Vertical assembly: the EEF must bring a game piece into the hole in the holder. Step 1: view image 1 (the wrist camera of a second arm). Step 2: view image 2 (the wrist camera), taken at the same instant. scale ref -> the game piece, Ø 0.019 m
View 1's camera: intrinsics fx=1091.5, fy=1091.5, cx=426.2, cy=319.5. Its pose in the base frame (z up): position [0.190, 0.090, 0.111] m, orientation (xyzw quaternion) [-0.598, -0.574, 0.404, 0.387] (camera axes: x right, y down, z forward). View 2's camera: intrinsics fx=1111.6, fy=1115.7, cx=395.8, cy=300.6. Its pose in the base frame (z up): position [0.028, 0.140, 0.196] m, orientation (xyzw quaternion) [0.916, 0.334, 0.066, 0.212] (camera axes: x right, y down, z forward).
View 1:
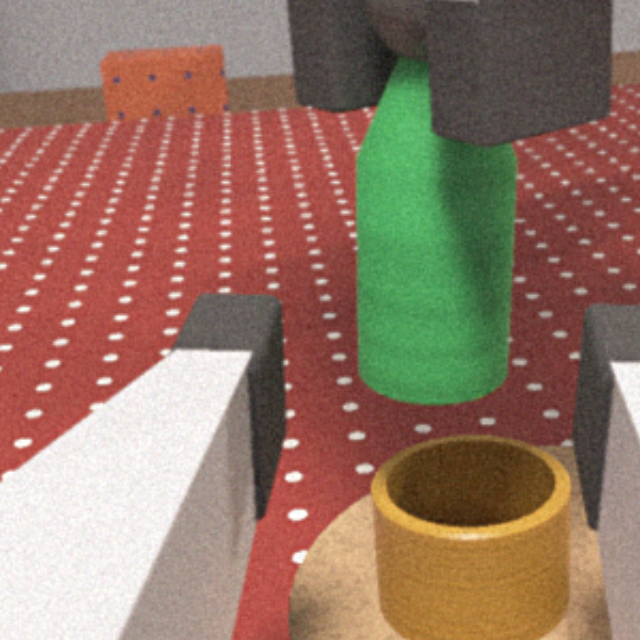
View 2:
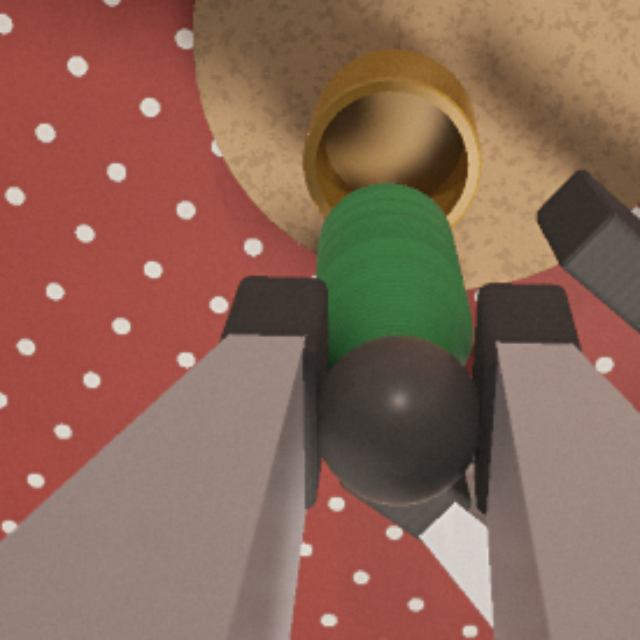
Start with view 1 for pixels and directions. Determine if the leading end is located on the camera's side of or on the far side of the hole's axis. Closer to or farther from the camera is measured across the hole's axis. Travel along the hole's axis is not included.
Camera's side
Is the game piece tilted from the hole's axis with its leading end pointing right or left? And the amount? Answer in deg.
Left, 3 degrees
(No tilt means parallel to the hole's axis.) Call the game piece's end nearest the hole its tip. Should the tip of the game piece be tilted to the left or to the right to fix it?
The tip should be tilted to the right.
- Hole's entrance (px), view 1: (470, 480)
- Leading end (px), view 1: (432, 372)
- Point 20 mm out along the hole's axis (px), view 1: (466, 347)
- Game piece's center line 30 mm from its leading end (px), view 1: (436, 142)
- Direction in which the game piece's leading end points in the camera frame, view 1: [-0.01, 0.92, 0.40]
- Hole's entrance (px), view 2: (391, 167)
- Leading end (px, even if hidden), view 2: (386, 247)
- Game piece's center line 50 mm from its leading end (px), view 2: (399, 432)
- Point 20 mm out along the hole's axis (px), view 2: (388, 214)
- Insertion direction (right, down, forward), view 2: [0.02, -0.43, 0.90]
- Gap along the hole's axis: 18.1 mm
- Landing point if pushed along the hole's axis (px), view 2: (389, 201)
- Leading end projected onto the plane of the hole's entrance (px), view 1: (437, 494)
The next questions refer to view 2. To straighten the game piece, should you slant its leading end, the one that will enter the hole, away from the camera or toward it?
toward
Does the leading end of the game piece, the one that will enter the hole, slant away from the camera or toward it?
away
